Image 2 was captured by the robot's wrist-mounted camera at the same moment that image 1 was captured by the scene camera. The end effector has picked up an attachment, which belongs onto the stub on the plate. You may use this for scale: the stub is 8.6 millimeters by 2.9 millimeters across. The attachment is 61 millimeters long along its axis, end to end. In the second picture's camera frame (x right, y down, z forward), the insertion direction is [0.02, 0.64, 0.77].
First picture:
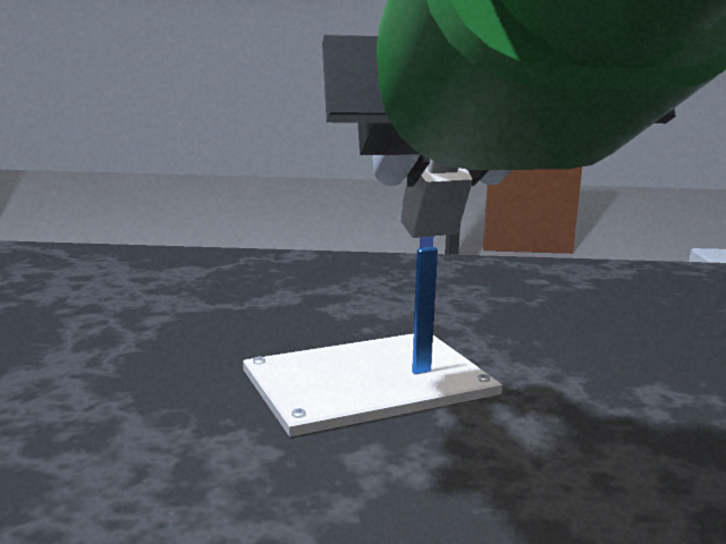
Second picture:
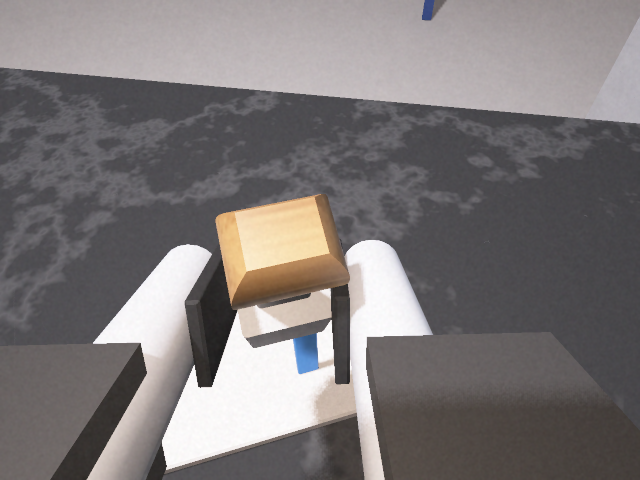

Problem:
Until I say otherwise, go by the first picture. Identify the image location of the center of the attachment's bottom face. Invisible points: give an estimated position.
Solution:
[427, 226]

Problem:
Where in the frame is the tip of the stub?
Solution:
[427, 247]

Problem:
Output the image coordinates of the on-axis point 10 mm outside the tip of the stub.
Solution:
[428, 223]

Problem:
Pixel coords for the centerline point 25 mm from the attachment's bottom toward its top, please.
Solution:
[443, 168]

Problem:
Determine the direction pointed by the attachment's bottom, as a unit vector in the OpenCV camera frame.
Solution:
[-0.16, 0.79, 0.59]

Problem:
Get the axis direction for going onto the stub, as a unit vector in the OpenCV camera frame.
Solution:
[-0.02, 0.96, 0.30]

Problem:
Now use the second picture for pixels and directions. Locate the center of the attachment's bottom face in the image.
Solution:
[283, 314]

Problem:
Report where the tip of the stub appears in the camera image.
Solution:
[300, 296]

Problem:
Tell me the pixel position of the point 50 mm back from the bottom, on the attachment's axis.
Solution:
[282, 259]

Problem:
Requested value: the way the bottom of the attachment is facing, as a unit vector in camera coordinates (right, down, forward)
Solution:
[-0.08, 0.33, 0.94]

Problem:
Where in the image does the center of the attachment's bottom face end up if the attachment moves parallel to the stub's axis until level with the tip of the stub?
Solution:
[287, 335]

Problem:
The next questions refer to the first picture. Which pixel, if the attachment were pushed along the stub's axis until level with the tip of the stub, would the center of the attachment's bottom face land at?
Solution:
[426, 257]

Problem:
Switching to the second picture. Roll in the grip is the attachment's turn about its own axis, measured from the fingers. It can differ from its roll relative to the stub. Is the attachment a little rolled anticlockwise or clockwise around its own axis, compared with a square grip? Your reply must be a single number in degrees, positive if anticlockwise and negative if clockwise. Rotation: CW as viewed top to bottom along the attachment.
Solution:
13

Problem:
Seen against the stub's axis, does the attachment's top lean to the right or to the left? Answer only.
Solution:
Right

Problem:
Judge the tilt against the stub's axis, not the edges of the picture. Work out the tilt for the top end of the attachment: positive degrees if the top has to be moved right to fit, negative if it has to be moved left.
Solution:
-2°

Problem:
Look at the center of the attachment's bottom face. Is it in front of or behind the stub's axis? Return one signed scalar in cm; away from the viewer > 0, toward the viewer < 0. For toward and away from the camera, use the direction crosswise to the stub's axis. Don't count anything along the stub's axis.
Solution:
-1.23

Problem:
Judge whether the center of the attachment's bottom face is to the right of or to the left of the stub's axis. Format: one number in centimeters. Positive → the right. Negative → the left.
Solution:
-0.54

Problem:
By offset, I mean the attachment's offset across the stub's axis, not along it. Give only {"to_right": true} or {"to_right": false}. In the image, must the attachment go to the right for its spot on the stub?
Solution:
{"to_right": true}

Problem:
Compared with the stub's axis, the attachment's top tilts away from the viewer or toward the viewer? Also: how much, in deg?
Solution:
Toward, 21 degrees

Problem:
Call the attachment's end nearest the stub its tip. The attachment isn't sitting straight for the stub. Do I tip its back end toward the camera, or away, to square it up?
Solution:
Away

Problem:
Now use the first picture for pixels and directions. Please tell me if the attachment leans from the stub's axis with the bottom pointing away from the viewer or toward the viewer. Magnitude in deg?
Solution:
Away, 19 degrees

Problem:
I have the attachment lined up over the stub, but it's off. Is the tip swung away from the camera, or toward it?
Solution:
Away from the camera.
